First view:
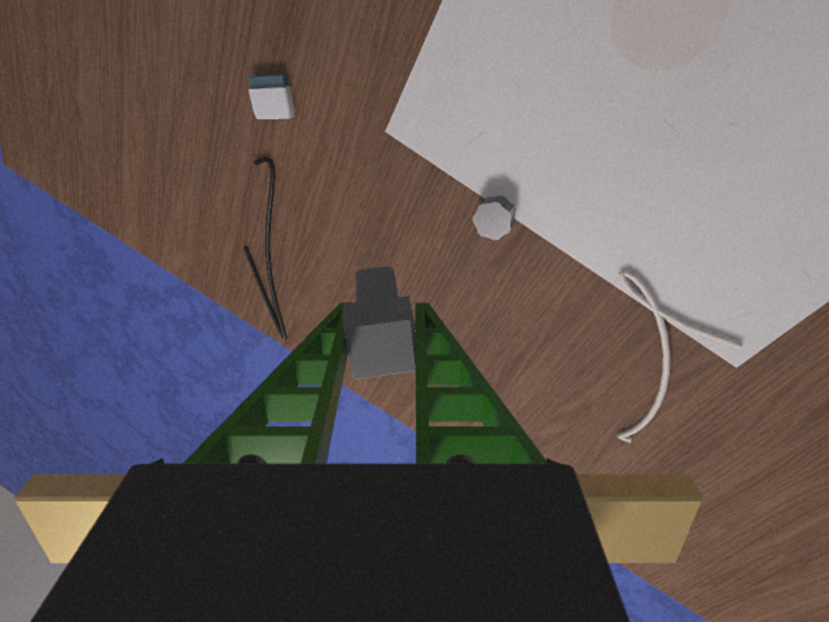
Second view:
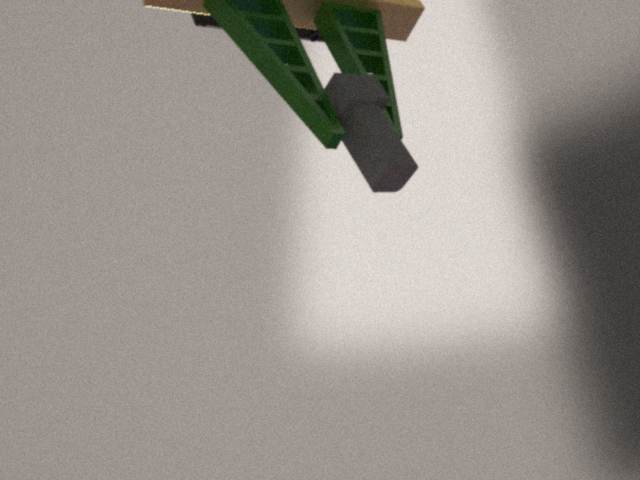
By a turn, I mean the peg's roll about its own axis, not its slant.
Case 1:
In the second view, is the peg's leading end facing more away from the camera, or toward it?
toward
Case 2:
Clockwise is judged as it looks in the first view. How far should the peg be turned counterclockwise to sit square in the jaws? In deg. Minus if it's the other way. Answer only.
-5
